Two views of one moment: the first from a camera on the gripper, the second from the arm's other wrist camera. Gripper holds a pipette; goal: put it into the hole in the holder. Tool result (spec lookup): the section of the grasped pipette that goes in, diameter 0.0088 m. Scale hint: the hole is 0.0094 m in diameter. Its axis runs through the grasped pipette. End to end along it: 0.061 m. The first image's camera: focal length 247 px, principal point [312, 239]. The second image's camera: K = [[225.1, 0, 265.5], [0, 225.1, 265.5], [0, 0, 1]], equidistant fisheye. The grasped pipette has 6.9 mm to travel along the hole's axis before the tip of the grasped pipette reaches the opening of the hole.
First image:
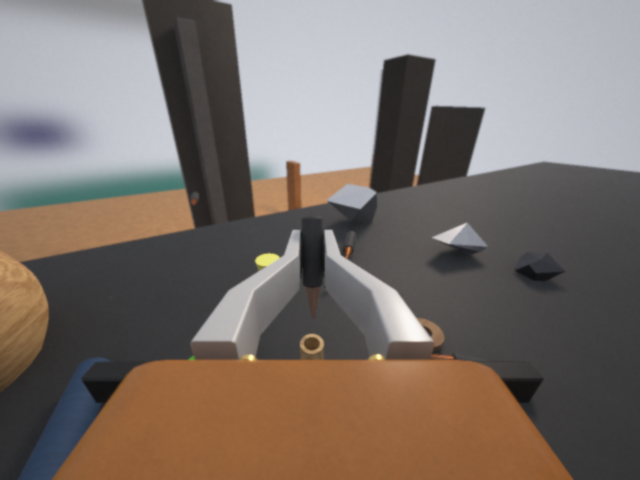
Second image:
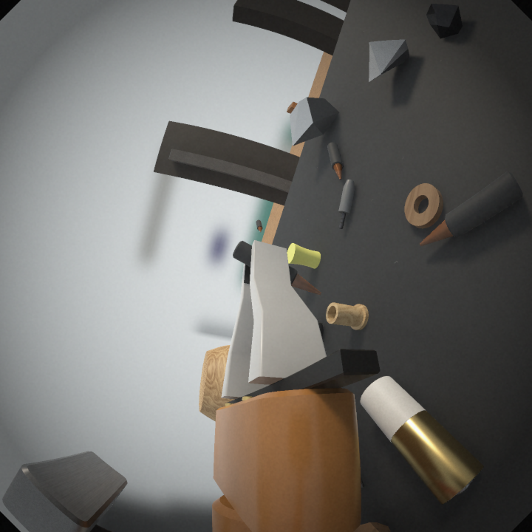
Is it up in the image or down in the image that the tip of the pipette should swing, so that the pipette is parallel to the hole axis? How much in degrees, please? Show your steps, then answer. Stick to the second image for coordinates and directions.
Tip at [320, 293]
50 mm back along its center line: [251, 256]
If it were straight, that would be at [244, 277]
The difference has a component of 24.1 px up in the image
At about 1.67 px/mm, that's 24.1 / 1.67 = 14.4 mm
Its back end leans asin(14.4 / 50) = 17° that way, so its tip points down in the image
Final answer: 17 deg up

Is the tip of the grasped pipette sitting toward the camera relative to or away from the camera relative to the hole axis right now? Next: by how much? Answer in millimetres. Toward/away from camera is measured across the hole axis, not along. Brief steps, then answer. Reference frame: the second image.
The second image: tip at [320, 293], hole at [331, 313]
The first image: tip at [313, 318], hole at [311, 343]
Let g be the gap along the axis, d the offset away from the second image's camera, and s the offset downward in the second image
s ≈ -10.6 mm
In the second image it looks 9.1 mm out along the axis: 0.83 g + 0.56 d + 0.02 s = 9.1
In the first image it looks 0.8 mm across the axis (right is positive): -0.81 d - 0.58 s = 0.8
Solving: g = 6.8 mm, d = 6.6 mm
Final answer: 6.6 mm away

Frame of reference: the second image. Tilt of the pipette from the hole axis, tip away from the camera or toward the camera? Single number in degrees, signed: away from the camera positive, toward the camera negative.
-13
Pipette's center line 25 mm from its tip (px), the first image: [312, 277]
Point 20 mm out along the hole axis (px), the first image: [311, 316]
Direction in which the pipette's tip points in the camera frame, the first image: [0.01, 1.00, 0.09]
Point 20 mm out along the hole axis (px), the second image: [304, 308]
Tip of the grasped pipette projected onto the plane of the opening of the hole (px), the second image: [329, 295]
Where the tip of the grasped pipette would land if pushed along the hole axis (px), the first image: [313, 326]
